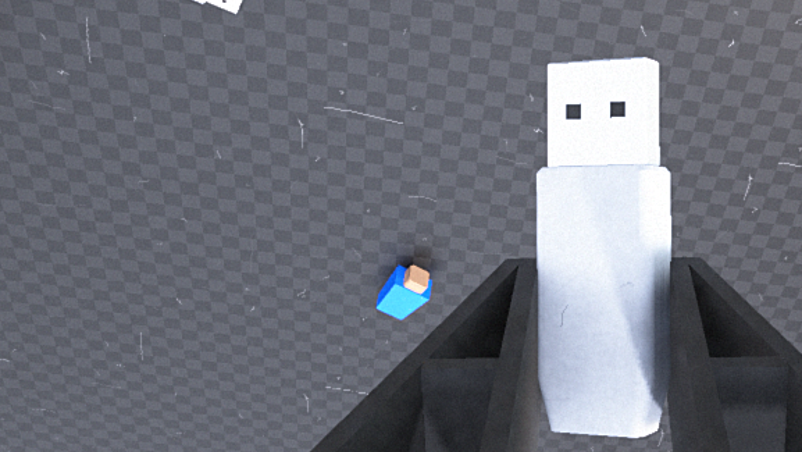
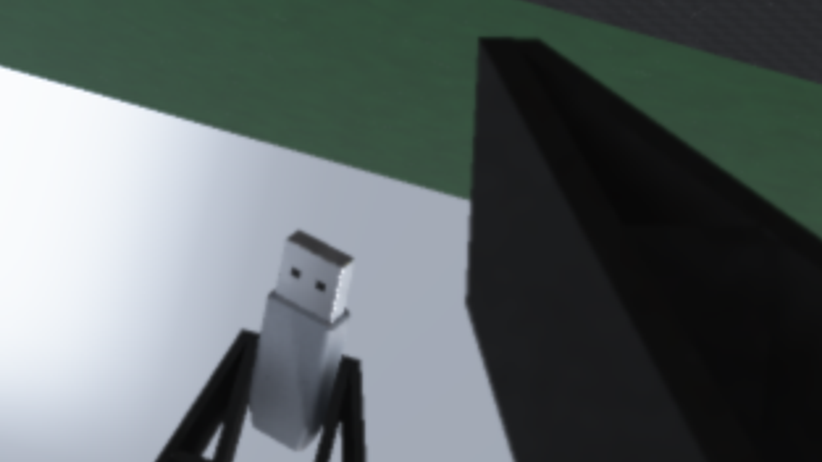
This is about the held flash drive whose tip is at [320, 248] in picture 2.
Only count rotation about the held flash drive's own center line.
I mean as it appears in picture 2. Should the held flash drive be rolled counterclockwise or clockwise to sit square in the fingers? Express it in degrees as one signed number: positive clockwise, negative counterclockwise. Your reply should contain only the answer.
-23

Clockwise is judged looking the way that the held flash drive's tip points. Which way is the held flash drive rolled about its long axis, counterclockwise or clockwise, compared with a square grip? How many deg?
Counterclockwise, 23°
